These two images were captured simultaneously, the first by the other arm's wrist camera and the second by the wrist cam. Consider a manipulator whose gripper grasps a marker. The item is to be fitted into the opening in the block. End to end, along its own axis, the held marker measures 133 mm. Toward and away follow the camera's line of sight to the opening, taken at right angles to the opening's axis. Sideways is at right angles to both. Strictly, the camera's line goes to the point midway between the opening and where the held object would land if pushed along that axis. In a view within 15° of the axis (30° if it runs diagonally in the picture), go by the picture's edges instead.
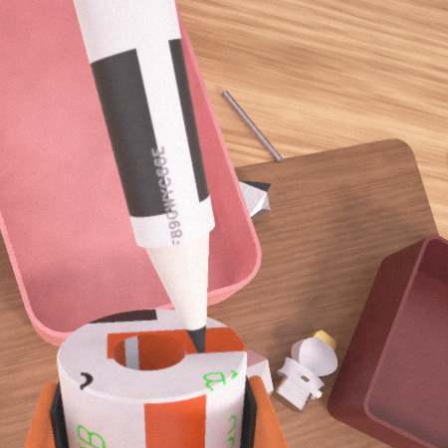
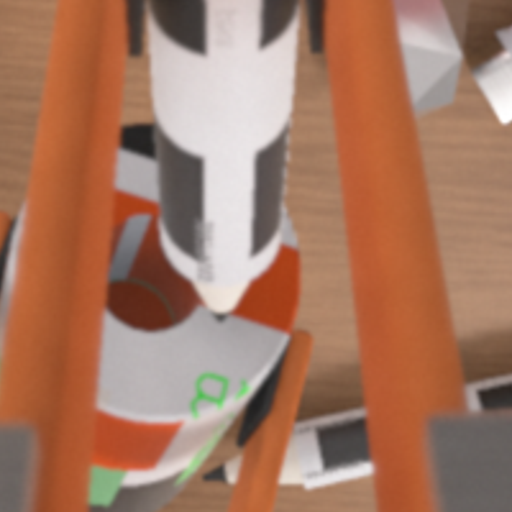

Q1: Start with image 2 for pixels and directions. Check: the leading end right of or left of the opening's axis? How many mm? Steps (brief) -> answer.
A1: Leading end at (220, 316), opening at (150, 271)
Gap along the axis ≈ 1.2 mm
Pushed straight in, it lands at (219, 319)
Its miss has a component of 82.4 px right
Scale that way ≈ 5.91 px/mm
Offset = 82.4 / 5.91 = 13.9 mm
Answer: 13.9 mm right

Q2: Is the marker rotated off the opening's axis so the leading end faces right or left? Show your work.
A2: Leading end at (220, 316)
50 mm back along its center line: (222, 166)
If it were straight, that would be at (290, 196)
The difference has a component of 74.5 px left
At about 7.12 px/mm, that's 74.5 / 7.12 = 10.5 mm
Its rear end leans asin(10.5 / 50) = 12° that way, so its leading end points right
Answer: right

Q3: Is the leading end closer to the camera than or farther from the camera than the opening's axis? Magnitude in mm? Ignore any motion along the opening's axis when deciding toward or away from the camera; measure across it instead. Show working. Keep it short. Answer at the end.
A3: Image 2: leading end at (220, 316), opening at (150, 271)
Image 1: leading end at (201, 351), opening at (149, 351)
Let g be the gap along the axis, d the offset away from image 2's camera, and s the offset to the right in image 2
s ≈ 13.9 mm
In image 2 it looks -1.6 mm out along the axis: 0.37 g + 0.93 d - 0.07 s = -1.6
In image 1 it looks -0.5 mm out along the axis: 0.87 g + 0.48 d - 0.08 s = -0.5
Solving: g = 1.4 mm, d = -1.2 mm
Answer: 1.2 mm closer
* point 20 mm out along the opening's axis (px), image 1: (146, 281)
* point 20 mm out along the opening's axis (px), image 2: (170, 226)
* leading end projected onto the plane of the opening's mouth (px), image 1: (201, 355)

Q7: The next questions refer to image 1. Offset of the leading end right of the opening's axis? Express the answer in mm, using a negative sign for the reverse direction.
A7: 13.8

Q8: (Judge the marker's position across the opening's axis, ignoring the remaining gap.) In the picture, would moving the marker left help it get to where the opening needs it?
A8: Yes
